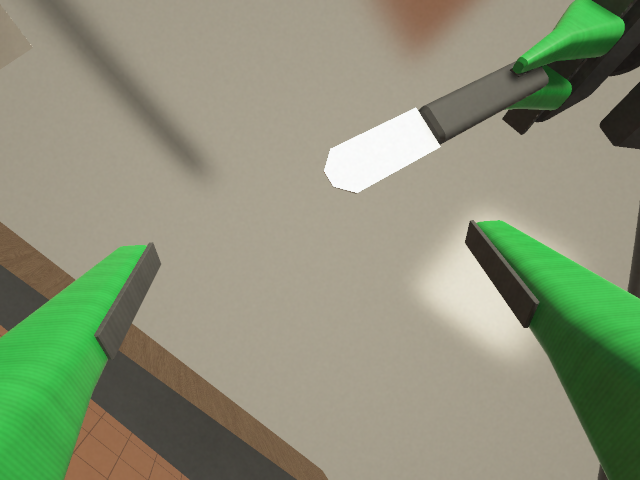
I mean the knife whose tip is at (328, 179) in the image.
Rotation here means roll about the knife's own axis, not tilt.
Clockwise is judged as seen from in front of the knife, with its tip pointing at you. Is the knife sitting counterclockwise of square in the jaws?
No
